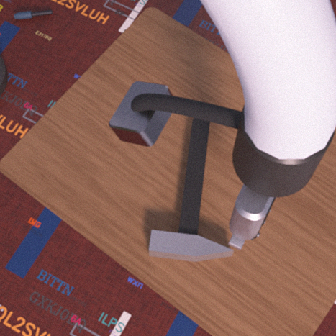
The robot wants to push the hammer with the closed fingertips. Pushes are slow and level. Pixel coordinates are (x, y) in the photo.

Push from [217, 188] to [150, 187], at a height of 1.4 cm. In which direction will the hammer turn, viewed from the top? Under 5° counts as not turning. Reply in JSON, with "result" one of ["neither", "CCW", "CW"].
{"result": "CCW"}
